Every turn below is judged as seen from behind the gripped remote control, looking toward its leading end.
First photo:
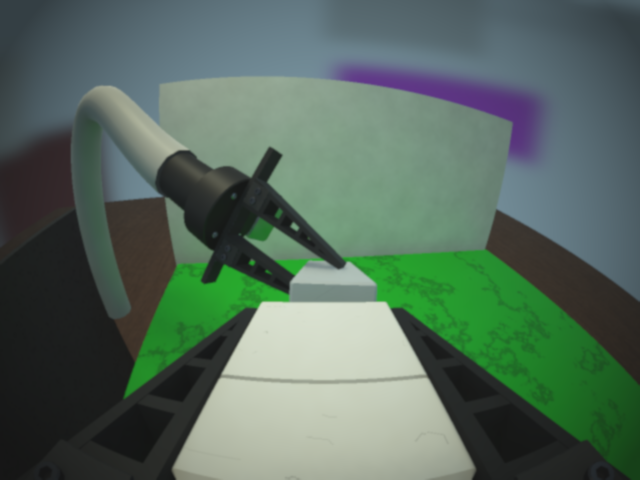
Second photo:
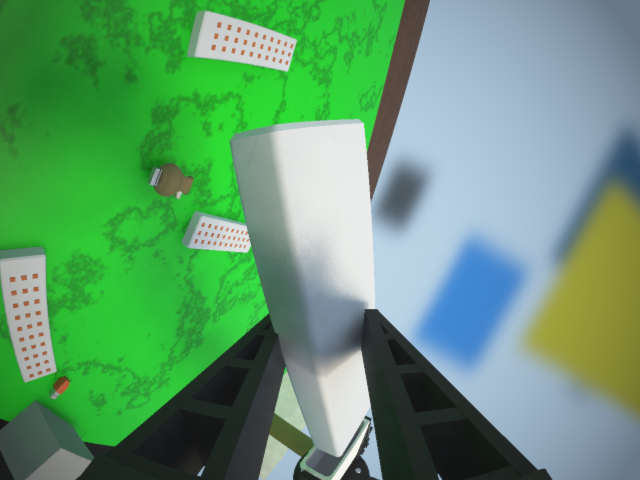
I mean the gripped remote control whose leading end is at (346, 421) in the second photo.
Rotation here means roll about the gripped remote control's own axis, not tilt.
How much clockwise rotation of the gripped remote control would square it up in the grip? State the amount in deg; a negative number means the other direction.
-29
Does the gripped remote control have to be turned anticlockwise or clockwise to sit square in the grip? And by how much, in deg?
29 degrees anticlockwise
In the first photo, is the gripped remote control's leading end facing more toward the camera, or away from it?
toward
